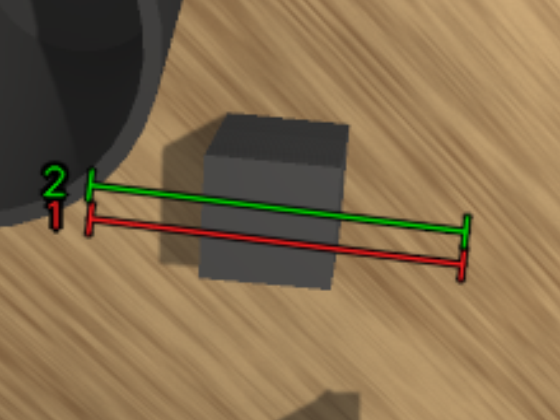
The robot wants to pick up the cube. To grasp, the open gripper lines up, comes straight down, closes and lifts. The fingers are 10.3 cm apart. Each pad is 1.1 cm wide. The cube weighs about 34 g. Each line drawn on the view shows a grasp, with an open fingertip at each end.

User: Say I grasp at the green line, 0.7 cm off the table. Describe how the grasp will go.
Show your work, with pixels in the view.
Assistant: Open fingertips: [90, 185] and [465, 231]
Way in: clear.
The fingers overlap it by 2.6 cm from their tips.
Width at the pads: 3.3 cm
Once gripped, the pads press on it head-on.
Weight: about 34 g
Center of mass: [277, 198], 0.7 cm horizontally from the middle of where it's gripped
The pads can hold that.
Answer: It's held firmly, and lifts cleanly.
